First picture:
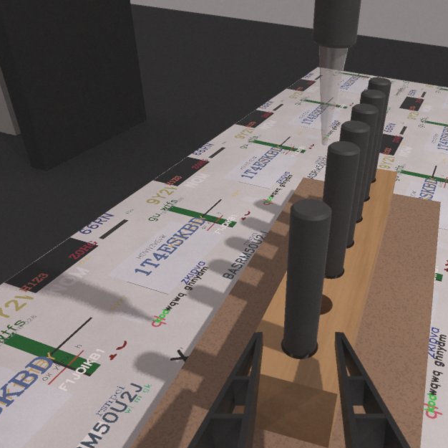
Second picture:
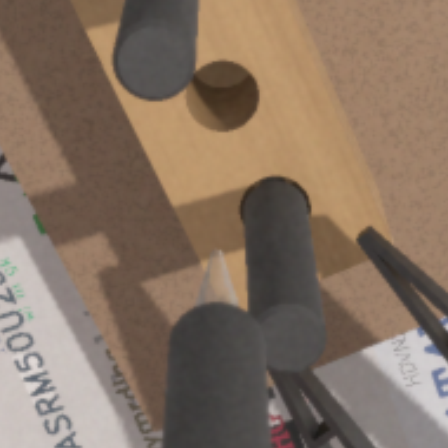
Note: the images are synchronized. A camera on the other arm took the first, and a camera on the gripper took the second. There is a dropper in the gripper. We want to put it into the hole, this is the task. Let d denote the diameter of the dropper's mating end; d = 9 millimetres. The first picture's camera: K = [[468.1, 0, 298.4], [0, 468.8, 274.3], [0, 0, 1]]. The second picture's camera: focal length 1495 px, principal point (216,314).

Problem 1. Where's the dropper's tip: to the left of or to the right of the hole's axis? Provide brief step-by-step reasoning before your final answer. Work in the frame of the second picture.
Tip at (216,254), hole at (222,96)
Gap along the axis ≈ 74.0 mm
Pushed straight in, it lands at (216,113)
Its miss has a component of 5.9 px left
Scale that way ≈ 4.95 px/mm
Offset = 5.9 / 4.95 = 1.2 mm
=> left

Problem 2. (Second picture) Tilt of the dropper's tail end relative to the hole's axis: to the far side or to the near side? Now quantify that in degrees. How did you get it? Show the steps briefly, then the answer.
If it were straight, the dropper would be seen about 23° from end-on
It's seen about 23° from end-on
Its tail end leans 23 - 23 = 0°
=> 0°

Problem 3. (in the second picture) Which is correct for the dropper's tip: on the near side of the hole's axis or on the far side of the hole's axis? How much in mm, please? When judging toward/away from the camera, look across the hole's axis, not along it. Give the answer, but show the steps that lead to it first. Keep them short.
The second picture: tip at (216,254), hole at (222,96)
The first picture: tip at (324,144), hole at (315,303)
Let g be the gap along the axis, d the offset away from the second picture's camera, and s the offset to the right in the second picture
s ≈ -1.2 mm
In the second picture it looks 24.6 mm out along the axis: 0.29 g + 0.96 d + 0.01 s = 24.6
In the first picture it looks 54.6 mm out along the axis: 0.76 g - 0.54 d - 0.37 s = 54.6
Solving: g = 73.7 mm, d = 3.4 mm
=> far side, 3.4 mm
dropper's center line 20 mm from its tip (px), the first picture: (330,83)
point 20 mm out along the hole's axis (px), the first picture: (319,267)
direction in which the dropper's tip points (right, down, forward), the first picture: [-0.06, 0.79, 0.61]
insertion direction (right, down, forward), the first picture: [-0.06, 0.79, 0.61]
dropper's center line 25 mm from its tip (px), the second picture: (216,322)
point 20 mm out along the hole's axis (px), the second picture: (222,127)
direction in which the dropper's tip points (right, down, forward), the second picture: [0.00, -0.42, 0.91]
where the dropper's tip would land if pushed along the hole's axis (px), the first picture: (308,306)
